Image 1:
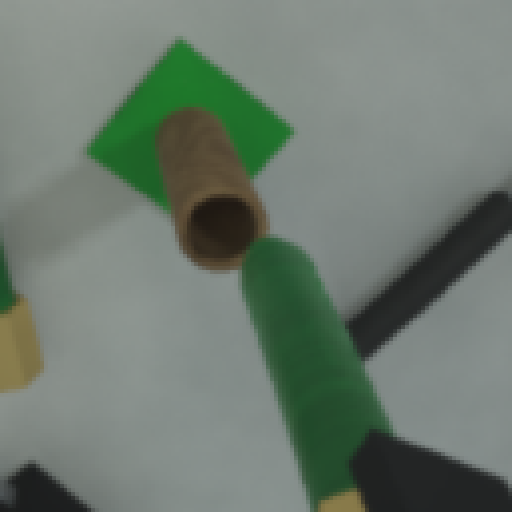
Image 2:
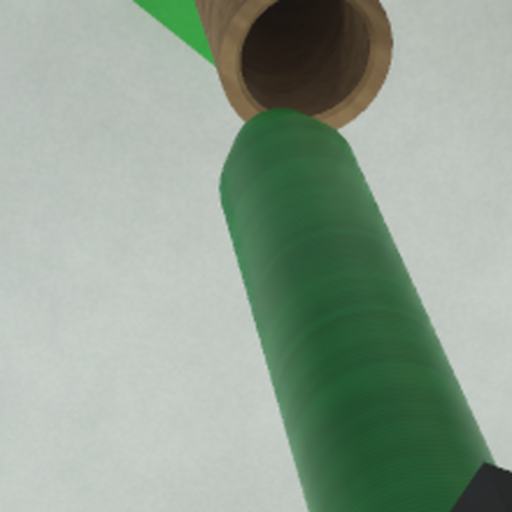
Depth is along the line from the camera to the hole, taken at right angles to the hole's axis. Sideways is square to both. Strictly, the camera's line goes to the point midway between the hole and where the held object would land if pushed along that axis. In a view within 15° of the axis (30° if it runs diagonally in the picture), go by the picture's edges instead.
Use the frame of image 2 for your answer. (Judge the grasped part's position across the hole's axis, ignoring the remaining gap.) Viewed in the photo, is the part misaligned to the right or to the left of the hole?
Left
